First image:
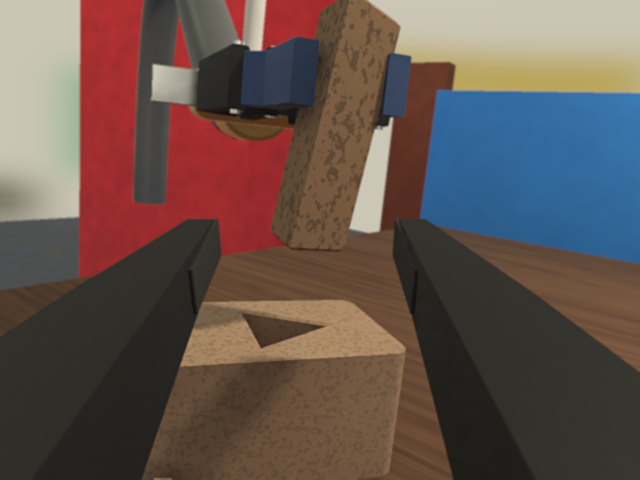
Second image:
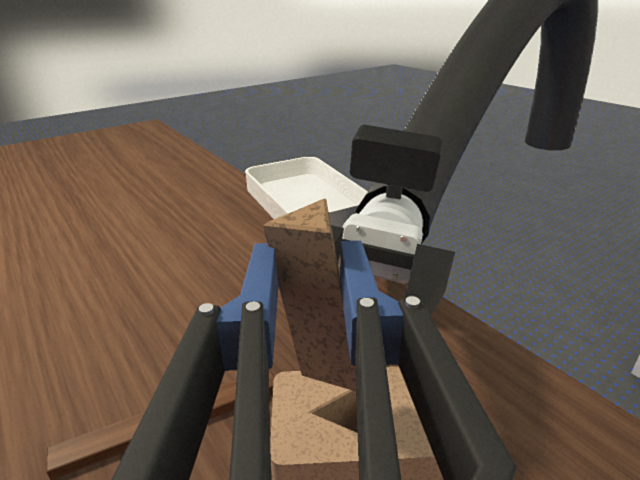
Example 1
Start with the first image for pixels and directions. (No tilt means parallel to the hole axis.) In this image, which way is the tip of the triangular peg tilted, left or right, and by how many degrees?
Left, 8 degrees

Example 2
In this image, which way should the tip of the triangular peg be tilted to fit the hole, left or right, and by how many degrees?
Right, 8 degrees

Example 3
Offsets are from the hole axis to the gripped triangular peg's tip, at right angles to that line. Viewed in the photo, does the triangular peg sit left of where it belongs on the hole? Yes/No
No

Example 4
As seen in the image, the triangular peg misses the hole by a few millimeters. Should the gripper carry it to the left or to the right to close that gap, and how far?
To the left, 6.1 mm

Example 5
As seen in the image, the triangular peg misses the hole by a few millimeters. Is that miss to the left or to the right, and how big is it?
To the right, 6.1 mm

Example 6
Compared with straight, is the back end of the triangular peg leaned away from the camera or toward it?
Away from the camera

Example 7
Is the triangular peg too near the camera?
No
